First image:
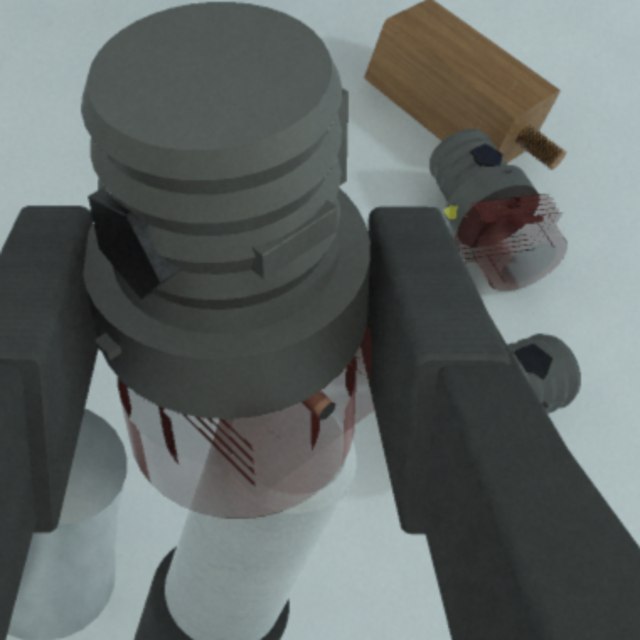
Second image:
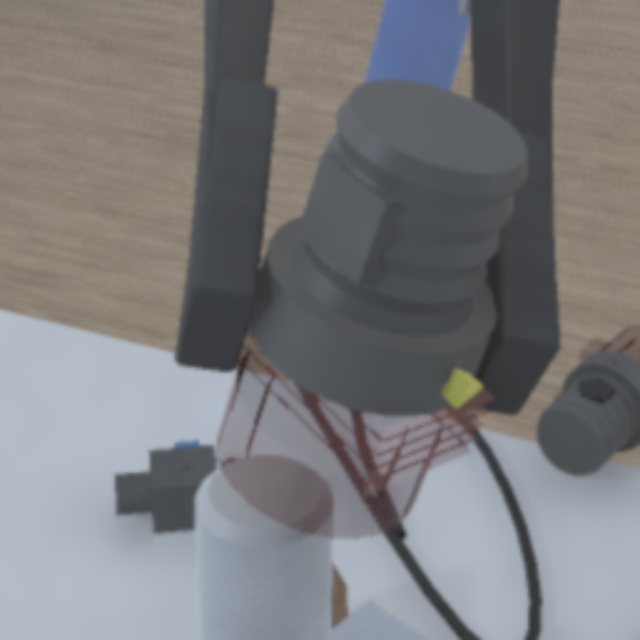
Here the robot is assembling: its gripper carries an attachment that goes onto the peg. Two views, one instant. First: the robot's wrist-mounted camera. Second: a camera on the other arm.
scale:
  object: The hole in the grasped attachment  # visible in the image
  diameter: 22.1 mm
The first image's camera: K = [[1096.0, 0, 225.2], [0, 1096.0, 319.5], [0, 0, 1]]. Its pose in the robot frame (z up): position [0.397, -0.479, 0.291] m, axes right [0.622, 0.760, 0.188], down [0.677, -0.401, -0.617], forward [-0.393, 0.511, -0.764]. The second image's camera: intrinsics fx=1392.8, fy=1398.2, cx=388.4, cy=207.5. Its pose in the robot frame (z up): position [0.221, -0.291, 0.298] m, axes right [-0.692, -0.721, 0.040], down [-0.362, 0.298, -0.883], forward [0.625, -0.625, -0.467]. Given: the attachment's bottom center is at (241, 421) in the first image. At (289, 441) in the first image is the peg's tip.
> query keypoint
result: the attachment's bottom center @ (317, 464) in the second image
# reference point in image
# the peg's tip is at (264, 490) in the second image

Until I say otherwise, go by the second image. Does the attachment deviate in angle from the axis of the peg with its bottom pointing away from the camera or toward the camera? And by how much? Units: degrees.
away, 2 degrees
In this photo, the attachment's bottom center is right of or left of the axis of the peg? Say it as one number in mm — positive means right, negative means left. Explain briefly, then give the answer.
Bottom at (317, 464), peg at (264, 490)
Gap along the axis ≈ 4.4 mm
Pushed straight on, it lands at (317, 487)
Its miss has a component of 52.4 px right
Scale that way ≈ 6.55 px/mm
Offset = 52.4 / 6.55 = 8.0 mm
Answer: 8.0
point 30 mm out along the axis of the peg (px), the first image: (345, 313)
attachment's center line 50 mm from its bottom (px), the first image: (215, 145)
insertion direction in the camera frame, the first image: [-0.19, 0.62, 0.76]
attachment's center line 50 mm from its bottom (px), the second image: (416, 185)
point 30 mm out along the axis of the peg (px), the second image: (264, 323)
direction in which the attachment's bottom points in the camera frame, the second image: [-0.29, 0.84, 0.47]
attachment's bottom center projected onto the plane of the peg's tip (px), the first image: (235, 438)
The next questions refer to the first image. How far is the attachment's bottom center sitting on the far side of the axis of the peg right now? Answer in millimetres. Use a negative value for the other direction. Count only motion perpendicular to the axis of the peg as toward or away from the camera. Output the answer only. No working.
-3.1
